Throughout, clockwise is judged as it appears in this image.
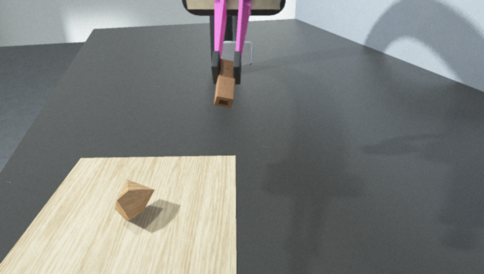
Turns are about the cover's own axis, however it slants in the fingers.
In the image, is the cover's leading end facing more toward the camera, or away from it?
Toward
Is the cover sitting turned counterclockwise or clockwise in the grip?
Clockwise
